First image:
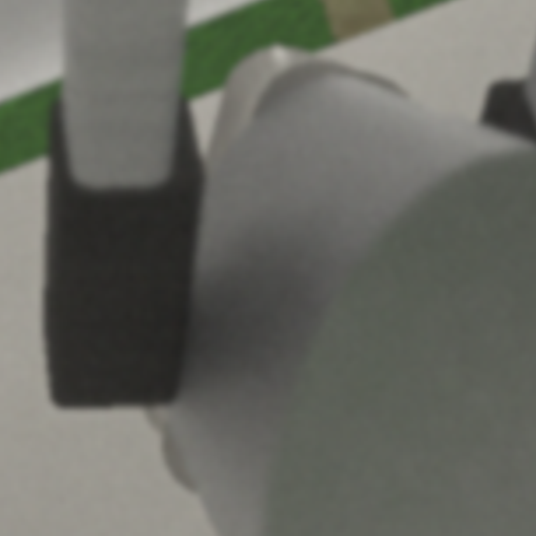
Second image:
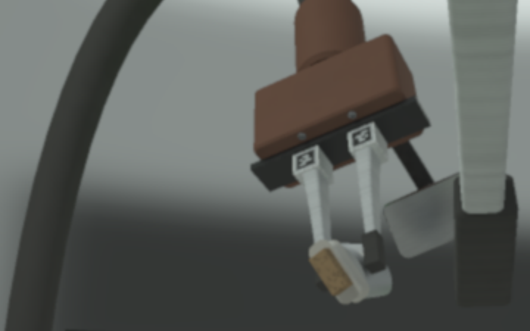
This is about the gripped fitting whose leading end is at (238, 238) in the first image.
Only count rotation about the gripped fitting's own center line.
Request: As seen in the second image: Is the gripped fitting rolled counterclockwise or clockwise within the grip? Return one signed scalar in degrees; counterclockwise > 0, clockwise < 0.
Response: 16

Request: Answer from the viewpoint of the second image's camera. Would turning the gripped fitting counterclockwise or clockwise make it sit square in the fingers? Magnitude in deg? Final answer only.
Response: Clockwise, 16°

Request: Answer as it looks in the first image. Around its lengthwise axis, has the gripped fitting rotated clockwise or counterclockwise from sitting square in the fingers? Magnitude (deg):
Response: Clockwise, 16°
